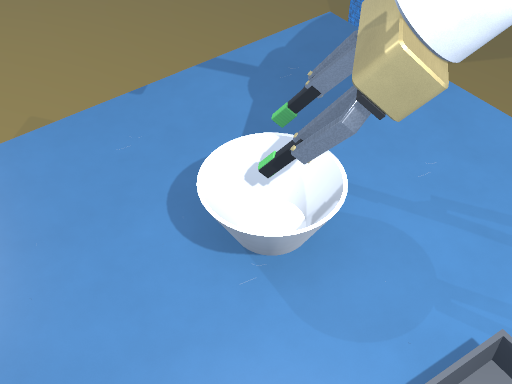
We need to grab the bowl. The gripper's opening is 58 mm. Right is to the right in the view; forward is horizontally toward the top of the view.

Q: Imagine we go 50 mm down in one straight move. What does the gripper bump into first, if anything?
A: The bowl
